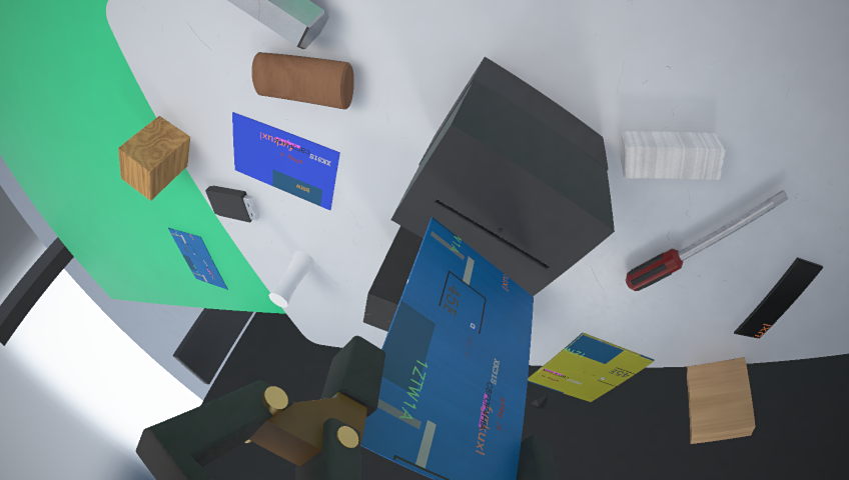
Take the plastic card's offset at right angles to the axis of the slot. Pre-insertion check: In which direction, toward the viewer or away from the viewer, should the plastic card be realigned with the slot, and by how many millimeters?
Toward the viewer, 2 mm
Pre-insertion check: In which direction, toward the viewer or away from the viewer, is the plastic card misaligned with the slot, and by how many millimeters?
Away from the viewer, 2 mm
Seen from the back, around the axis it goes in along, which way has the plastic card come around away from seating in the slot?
Clockwise
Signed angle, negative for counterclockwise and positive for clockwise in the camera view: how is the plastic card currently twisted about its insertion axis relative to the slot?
10.0°
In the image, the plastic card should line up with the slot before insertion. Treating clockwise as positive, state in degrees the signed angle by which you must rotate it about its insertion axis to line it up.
-10.0°
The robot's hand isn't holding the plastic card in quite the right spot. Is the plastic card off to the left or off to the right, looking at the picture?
It's off to the left.
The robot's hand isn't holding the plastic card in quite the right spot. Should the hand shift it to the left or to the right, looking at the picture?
It should shift it to the right.
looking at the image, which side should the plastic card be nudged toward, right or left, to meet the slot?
right
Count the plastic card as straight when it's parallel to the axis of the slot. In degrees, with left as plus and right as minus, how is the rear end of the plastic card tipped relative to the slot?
-2.4°
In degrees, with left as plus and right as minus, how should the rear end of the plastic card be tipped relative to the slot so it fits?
+2.4°
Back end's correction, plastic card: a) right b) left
b
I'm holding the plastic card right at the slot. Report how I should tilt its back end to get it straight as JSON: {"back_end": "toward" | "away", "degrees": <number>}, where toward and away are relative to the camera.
{"back_end": "away", "degrees": 5.1}
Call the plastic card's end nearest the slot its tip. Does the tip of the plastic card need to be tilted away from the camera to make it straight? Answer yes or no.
no
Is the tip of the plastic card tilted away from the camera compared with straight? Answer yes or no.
yes
